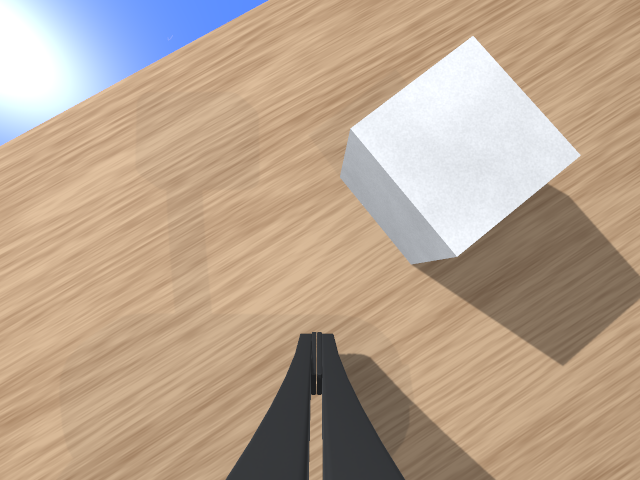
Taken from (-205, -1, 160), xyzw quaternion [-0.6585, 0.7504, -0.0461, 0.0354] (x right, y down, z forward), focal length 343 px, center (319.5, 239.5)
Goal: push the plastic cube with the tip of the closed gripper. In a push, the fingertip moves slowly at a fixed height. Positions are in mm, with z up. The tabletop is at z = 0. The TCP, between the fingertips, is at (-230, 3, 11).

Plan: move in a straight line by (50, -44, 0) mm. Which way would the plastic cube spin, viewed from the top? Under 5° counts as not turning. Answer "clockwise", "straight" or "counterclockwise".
straight

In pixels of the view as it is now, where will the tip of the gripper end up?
(401, 213)

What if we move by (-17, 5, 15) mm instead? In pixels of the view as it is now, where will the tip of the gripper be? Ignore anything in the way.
(308, 396)

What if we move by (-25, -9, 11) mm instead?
(348, 410)

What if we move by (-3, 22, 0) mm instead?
(265, 355)
